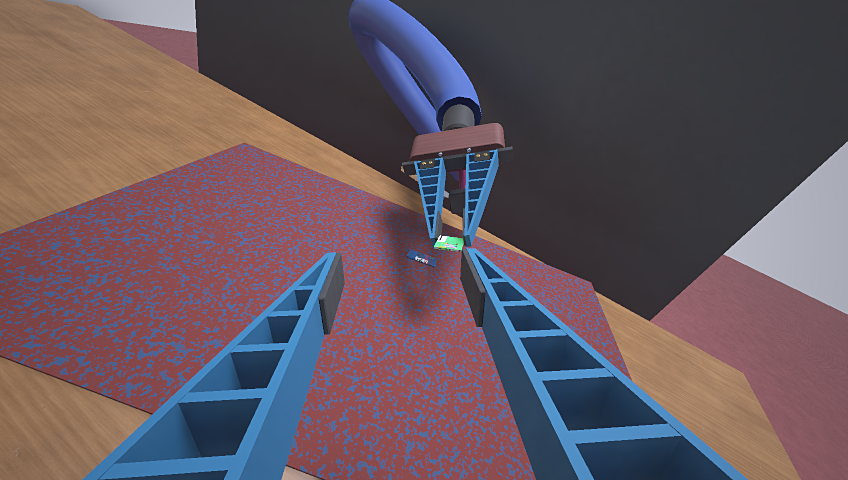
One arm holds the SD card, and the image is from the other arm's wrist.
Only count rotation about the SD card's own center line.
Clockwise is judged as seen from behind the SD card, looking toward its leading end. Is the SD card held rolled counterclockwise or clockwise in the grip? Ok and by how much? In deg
12 degrees counterclockwise

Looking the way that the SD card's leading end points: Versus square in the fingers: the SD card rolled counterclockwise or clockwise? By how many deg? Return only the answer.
12 degrees counterclockwise

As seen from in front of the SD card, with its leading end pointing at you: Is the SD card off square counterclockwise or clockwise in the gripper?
Clockwise
